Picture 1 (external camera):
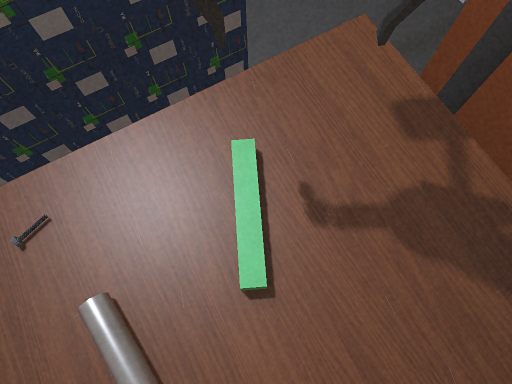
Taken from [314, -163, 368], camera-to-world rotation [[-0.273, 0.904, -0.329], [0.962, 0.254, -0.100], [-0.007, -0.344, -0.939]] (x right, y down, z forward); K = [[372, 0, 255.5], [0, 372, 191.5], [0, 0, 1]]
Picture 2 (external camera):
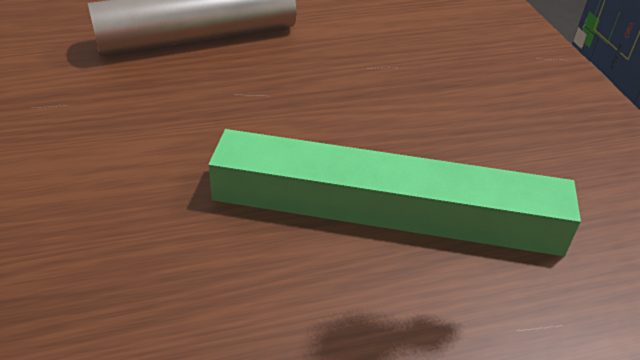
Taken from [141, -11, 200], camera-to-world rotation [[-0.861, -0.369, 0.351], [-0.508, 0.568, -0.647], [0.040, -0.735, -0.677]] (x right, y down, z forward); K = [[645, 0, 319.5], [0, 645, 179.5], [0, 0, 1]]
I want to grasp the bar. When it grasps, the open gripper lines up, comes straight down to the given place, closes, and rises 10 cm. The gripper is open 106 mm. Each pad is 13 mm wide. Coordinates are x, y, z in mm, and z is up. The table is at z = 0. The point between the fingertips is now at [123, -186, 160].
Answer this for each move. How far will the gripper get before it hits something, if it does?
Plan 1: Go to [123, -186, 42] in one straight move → All the way
